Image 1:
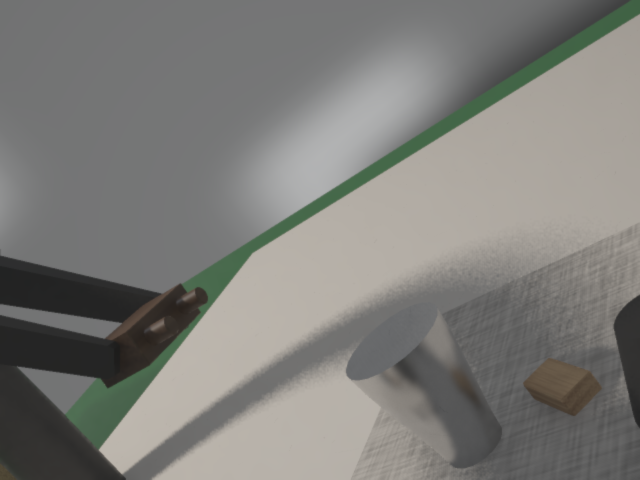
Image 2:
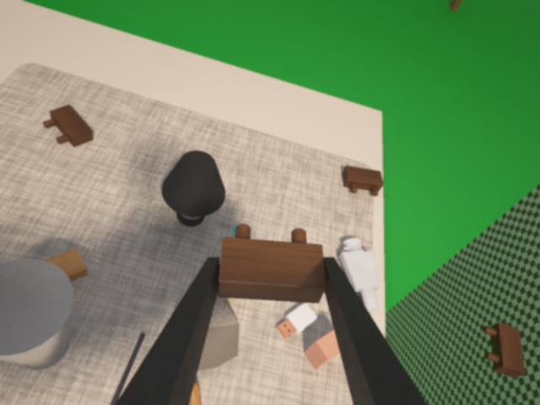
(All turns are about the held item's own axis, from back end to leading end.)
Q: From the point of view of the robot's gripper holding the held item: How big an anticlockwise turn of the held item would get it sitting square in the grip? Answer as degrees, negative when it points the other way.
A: +8

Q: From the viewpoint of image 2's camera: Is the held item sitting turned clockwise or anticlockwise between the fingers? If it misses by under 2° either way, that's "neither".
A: Clockwise

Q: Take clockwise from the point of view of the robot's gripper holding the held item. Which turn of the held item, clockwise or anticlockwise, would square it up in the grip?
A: Anticlockwise
